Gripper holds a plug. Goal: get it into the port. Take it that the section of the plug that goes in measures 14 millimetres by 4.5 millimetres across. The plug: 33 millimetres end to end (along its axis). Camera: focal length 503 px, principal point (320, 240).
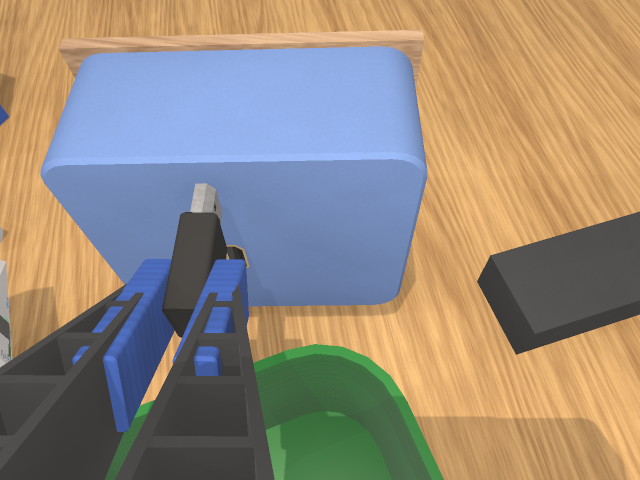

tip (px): (210, 200)
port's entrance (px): (237, 258)
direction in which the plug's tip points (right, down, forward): [0.02, -0.85, 0.52]
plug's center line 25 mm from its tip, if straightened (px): (197, 291)
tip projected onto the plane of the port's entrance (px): (211, 193)
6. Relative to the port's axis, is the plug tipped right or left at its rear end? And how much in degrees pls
left, 1°
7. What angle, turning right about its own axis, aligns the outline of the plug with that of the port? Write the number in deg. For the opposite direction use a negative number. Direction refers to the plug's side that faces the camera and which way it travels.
-2
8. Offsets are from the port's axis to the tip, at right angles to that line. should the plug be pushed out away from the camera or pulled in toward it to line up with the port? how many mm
pushed out away from the camera, 31 mm
